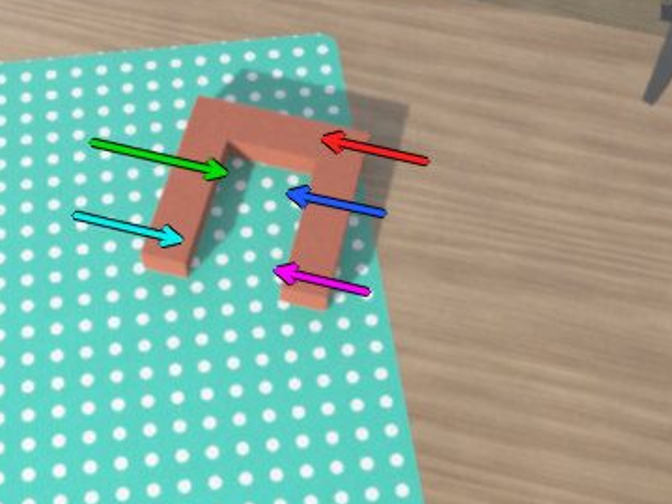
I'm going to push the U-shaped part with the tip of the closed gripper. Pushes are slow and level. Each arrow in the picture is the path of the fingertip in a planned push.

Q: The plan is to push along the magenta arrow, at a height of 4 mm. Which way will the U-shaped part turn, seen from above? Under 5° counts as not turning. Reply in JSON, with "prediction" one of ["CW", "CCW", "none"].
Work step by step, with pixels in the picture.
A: The push goes from [366, 291] to [278, 270].
In the picture, it goes mostly left.
The center of mass is at [262, 186].
The push's line passes below the center of mass.
Pushing left, below the center of mass, turns it clockwise.
Answer: {"prediction": "CW"}
